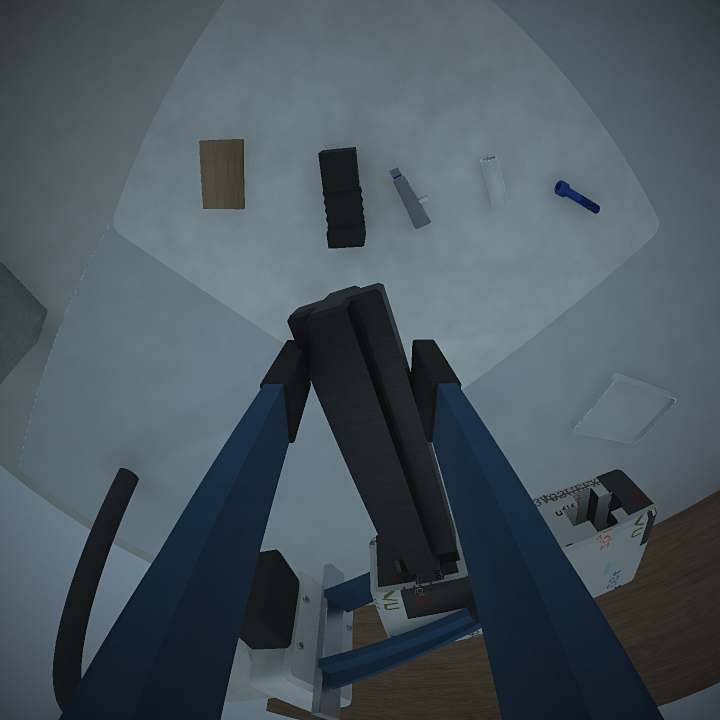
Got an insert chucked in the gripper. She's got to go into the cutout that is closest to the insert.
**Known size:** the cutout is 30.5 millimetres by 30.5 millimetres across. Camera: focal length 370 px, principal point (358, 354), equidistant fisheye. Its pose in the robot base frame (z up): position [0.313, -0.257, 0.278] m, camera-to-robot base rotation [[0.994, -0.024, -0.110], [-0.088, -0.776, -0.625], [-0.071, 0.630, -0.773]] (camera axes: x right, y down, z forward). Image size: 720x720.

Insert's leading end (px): (424, 548)
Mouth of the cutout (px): (425, 557)
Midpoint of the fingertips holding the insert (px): (360, 364)
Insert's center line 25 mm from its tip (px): (410, 511)
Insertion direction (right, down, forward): [0.22, 0.93, 0.28]
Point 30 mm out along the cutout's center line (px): (417, 512)
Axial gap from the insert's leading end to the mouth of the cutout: 9.3 mm
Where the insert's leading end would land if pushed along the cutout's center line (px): (426, 561)
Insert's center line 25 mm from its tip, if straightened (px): (416, 508)
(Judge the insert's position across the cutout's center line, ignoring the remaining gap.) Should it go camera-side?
No.
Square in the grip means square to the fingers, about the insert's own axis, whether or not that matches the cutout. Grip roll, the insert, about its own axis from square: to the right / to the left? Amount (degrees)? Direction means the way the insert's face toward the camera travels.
Left, 7°
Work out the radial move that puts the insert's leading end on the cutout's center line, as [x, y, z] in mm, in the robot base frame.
[-0.2, -0.9, -2.2]
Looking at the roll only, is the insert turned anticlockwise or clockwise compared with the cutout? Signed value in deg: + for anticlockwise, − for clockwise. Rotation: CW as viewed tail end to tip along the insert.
-8
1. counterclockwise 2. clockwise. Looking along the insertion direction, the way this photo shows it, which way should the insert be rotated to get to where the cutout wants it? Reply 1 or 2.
1
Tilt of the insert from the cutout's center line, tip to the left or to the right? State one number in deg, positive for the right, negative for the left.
6
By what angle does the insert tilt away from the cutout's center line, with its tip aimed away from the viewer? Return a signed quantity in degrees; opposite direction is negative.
2
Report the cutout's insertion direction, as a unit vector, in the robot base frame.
[0.17, -0.92, 0.35]
